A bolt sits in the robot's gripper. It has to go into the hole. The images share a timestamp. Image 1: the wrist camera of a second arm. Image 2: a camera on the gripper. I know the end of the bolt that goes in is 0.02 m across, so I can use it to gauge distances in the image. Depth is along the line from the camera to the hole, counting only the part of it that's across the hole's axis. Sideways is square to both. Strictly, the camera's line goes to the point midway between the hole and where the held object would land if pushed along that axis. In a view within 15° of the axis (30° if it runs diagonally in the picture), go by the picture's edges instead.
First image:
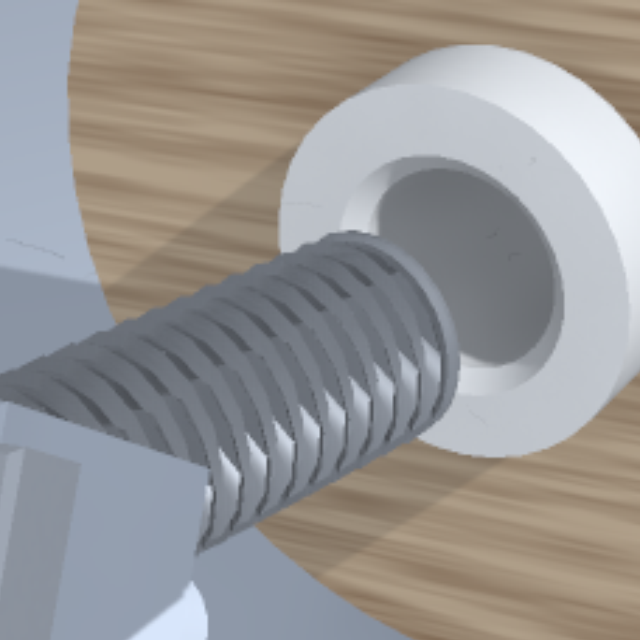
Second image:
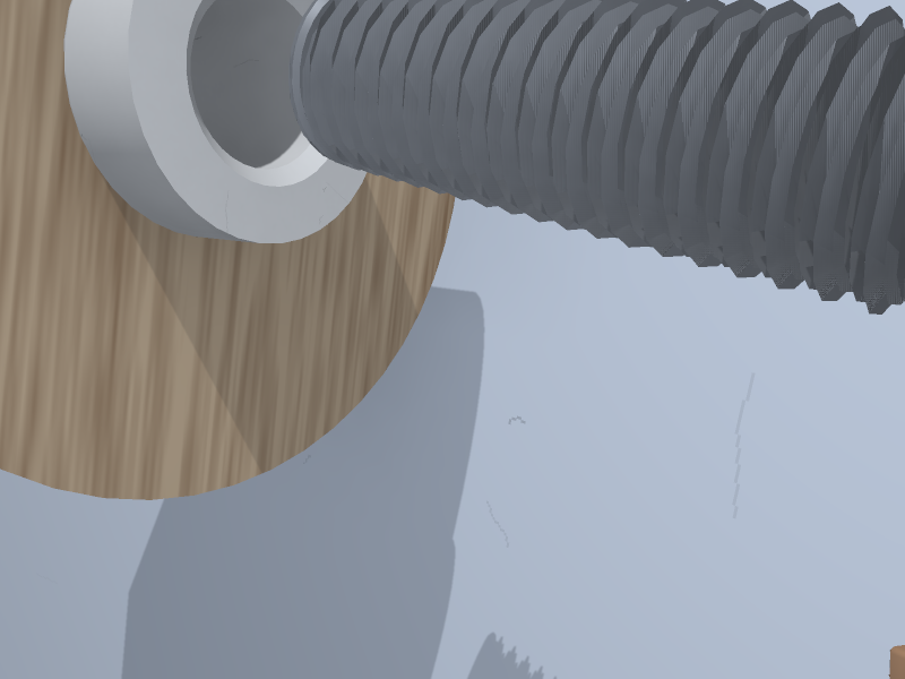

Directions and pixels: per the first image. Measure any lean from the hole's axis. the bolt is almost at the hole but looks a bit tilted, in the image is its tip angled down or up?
its tip is angled down.
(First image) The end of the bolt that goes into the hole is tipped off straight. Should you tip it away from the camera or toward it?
away
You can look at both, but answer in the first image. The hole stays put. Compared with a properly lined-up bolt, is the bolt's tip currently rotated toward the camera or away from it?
The tip is rotated 5° toward the camera.
